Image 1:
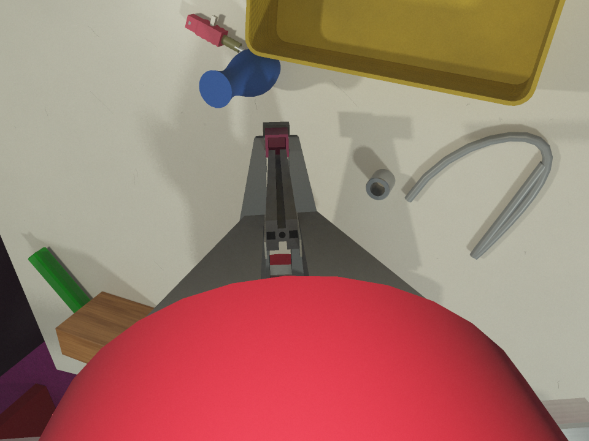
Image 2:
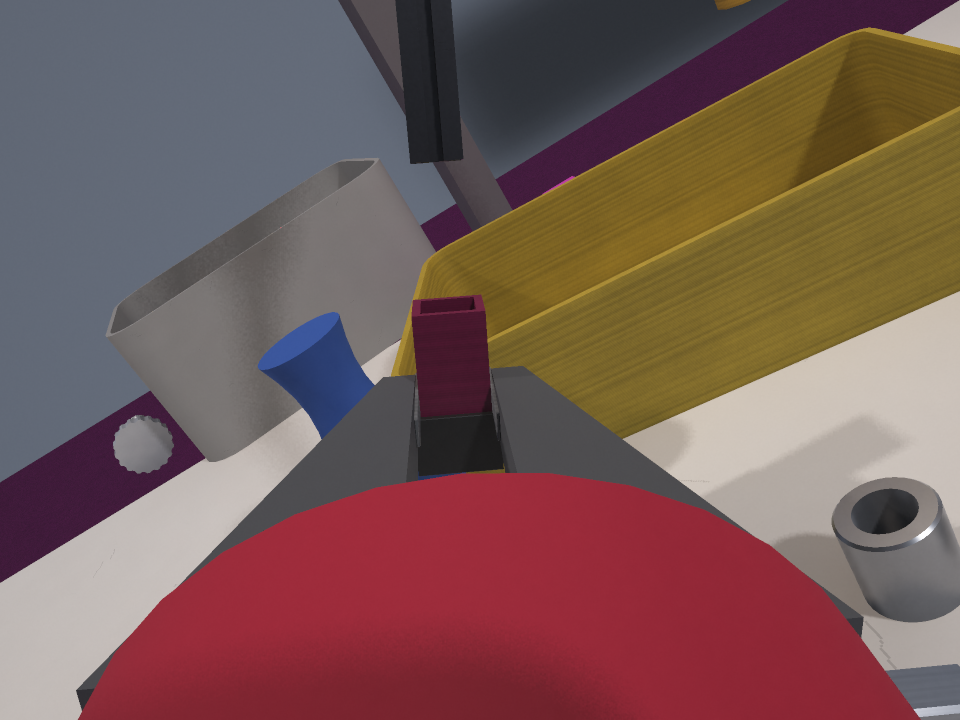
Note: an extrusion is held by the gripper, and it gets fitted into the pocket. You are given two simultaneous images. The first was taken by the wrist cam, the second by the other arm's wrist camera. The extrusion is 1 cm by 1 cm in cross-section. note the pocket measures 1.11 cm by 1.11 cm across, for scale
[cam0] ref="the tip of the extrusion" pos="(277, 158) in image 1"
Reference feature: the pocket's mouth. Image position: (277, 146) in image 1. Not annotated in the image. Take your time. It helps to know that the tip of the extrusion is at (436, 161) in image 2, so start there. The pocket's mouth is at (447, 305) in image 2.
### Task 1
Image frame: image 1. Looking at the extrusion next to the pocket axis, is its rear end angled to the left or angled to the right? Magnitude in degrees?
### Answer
0 deg
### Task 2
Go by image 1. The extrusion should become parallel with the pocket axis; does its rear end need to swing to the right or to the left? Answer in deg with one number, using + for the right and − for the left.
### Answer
0
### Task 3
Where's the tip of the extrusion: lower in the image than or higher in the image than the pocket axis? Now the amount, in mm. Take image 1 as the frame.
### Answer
lower, 0.3 mm
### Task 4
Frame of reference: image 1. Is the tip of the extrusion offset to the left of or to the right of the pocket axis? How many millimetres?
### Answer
0.0 mm
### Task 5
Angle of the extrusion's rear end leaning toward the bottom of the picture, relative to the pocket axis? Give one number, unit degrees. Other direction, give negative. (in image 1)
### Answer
-5
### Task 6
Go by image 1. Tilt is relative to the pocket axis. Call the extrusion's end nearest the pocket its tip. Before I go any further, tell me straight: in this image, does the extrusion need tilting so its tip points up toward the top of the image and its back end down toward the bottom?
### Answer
Yes
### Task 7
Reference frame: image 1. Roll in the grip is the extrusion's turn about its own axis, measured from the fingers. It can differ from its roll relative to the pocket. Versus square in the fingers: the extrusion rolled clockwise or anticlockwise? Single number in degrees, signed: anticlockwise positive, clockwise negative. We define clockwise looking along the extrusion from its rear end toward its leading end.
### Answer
0
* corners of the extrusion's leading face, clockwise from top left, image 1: (268, 150), (286, 149), (287, 166), (269, 167)
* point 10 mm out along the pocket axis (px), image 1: (277, 150)
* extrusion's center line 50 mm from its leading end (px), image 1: (278, 176)
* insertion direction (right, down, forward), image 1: [-0.05, -0.37, 0.93]
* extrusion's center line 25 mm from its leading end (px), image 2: (424, 24)
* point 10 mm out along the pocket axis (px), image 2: (443, 256)
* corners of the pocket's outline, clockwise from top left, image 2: (420, 301), (473, 296), (476, 309), (420, 313)
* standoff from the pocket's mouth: 28.5 mm
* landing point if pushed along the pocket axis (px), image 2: (447, 305)
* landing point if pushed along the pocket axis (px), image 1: (277, 146)
